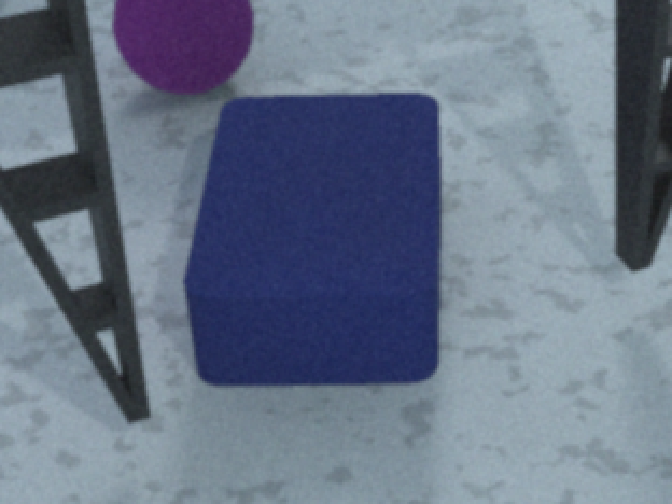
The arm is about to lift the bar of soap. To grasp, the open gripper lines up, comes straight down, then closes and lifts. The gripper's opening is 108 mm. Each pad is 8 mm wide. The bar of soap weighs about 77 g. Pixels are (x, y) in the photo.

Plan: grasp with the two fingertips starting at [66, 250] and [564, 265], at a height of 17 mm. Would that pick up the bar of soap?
Yes.
